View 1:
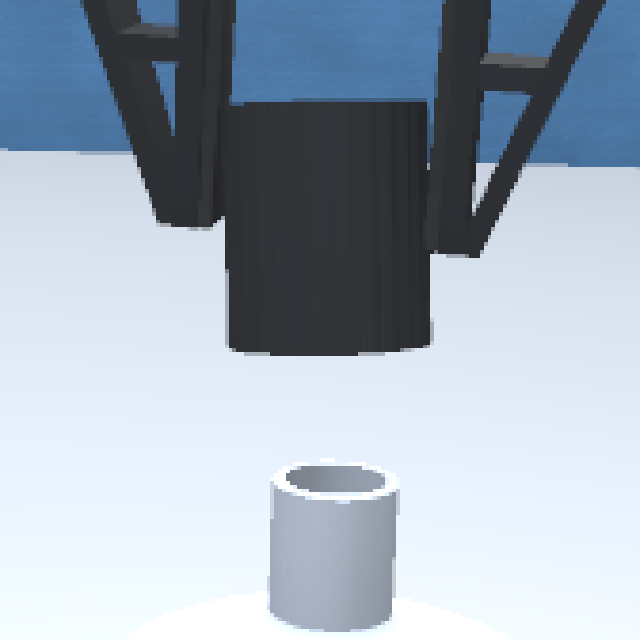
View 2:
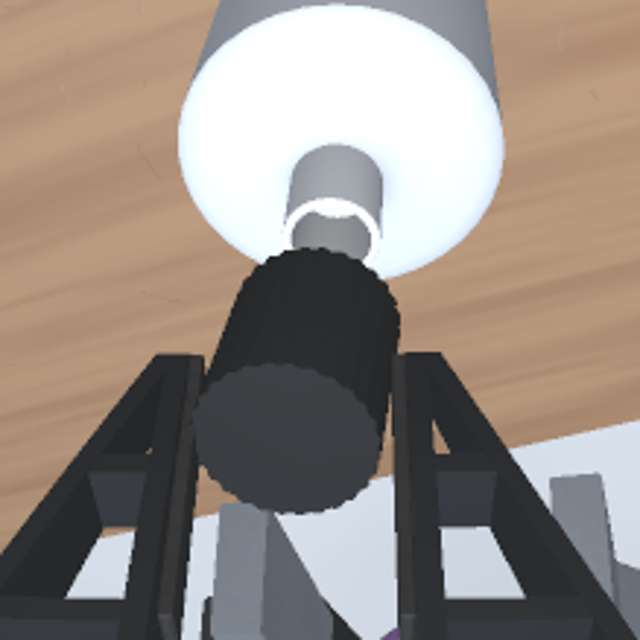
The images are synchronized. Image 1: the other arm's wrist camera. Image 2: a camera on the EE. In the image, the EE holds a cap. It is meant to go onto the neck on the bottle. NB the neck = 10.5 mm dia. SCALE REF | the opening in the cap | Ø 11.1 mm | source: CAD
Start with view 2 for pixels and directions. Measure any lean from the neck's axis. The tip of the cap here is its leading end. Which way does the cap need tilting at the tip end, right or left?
Left
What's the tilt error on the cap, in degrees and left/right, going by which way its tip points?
5° right
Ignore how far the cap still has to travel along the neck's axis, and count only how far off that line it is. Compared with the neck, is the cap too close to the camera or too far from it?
Too far
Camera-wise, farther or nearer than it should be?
Farther
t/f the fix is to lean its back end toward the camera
false
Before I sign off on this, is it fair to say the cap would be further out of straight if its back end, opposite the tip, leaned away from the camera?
No
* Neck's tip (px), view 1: (335, 478)
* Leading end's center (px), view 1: (329, 344)
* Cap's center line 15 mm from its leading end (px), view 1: (325, 161)
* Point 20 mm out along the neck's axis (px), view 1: (345, 243)
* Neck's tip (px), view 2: (331, 240)
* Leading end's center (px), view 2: (317, 320)
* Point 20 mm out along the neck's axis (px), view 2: (319, 363)
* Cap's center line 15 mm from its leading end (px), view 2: (293, 410)
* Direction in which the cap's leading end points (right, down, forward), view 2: [0.08, -0.60, 0.80]
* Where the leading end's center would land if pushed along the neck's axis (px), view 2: (324, 251)
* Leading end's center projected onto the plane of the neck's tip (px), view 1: (324, 482)
